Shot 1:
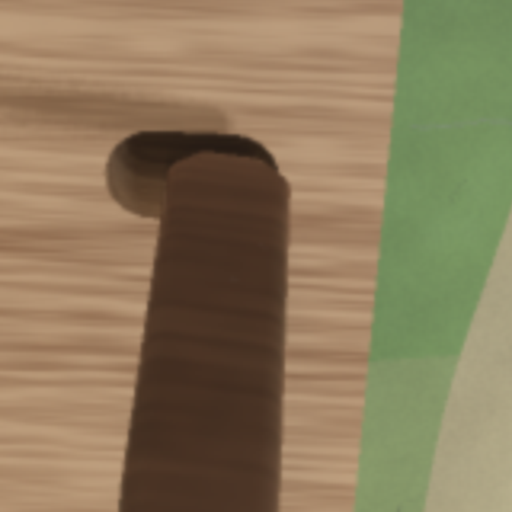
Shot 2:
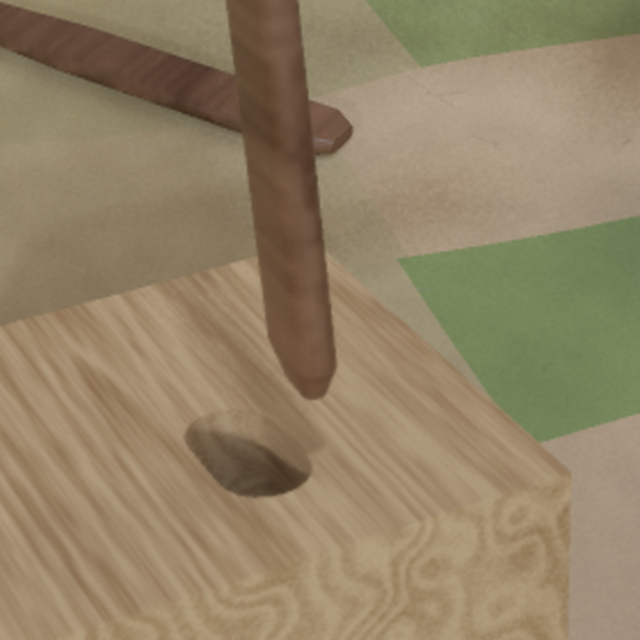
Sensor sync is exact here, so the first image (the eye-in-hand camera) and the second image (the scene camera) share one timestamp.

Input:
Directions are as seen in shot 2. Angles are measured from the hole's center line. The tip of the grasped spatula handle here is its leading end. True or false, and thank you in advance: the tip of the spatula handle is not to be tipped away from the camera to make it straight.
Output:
False
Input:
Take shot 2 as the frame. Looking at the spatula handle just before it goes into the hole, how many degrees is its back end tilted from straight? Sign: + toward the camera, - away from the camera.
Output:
-2°
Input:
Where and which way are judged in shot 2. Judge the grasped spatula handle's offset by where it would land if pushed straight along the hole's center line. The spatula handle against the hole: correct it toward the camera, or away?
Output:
away
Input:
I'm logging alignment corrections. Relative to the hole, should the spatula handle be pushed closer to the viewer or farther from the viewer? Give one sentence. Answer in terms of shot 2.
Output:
It should be pushed farther from the viewer.
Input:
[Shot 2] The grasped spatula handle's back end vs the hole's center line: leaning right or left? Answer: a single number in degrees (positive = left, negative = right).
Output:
3
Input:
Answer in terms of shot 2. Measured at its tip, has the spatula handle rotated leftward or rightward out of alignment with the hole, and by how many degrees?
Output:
Rightward, 3°
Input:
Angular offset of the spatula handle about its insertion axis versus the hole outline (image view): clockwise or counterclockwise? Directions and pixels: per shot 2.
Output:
clockwise
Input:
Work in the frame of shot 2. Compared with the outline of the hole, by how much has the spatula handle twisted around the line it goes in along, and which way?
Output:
Clockwise, 5°.
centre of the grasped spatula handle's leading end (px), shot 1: (230, 166)
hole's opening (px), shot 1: (192, 176)
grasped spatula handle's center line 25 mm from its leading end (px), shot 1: (218, 292)
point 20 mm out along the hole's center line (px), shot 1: (190, 265)
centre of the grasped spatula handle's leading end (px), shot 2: (305, 383)
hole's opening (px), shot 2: (247, 451)
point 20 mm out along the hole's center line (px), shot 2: (234, 291)
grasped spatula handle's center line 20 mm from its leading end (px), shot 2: (286, 213)
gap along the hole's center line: 8.9 mm
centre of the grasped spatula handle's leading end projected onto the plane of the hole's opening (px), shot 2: (309, 453)
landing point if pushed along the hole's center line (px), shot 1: (229, 129)
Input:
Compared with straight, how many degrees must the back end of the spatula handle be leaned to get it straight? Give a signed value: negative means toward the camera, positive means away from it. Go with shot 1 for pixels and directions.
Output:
-2°
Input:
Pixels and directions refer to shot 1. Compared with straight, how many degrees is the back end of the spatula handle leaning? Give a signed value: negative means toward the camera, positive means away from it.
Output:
+2°
